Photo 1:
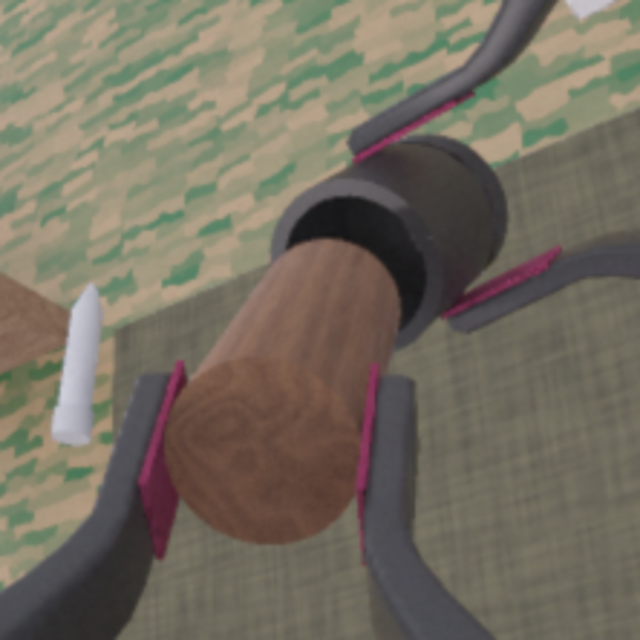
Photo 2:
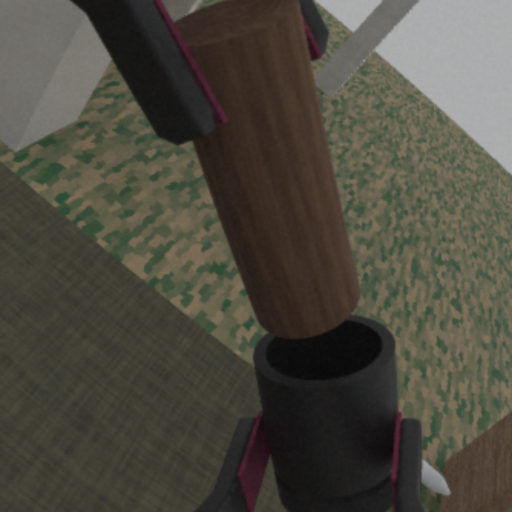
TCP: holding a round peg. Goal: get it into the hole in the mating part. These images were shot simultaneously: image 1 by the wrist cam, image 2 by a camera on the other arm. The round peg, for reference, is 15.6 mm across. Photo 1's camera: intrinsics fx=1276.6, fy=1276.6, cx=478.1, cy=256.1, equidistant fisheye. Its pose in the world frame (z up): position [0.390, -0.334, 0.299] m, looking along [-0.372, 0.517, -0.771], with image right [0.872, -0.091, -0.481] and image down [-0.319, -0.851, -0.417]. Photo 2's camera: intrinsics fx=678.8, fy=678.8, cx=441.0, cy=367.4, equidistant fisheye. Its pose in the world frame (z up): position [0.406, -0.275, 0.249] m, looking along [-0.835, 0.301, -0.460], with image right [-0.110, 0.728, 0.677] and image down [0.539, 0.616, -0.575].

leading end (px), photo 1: [328, 309]
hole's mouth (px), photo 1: [353, 270]
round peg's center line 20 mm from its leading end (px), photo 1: [302, 365]
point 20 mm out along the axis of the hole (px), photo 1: [278, 327]
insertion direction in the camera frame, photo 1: [0.29, -0.27, 0.92]
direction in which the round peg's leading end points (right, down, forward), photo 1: [0.01, -0.22, 0.98]
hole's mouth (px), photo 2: [323, 347]
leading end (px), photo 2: [307, 299]
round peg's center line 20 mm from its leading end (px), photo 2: [273, 183]
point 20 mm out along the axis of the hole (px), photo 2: [311, 219]
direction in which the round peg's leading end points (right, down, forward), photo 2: [0.08, 0.65, 0.75]
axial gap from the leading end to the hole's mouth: 7 mm
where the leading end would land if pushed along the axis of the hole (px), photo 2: [312, 343]
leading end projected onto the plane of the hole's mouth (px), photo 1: [354, 289]

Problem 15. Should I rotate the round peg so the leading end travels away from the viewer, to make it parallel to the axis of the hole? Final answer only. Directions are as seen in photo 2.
no

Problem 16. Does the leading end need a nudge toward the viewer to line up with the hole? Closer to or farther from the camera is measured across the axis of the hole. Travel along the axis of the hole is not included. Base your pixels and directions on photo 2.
yes

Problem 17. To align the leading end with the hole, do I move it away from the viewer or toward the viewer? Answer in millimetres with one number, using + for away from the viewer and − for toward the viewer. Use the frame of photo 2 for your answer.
-2

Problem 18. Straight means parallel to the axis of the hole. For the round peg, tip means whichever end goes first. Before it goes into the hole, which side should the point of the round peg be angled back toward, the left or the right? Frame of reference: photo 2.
It should be angled back toward the left.

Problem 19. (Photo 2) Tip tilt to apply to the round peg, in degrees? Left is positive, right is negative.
+8°

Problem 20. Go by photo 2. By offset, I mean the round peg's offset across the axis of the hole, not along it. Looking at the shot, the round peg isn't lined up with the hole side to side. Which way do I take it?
Right

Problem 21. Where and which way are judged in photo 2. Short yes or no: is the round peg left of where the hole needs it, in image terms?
Yes
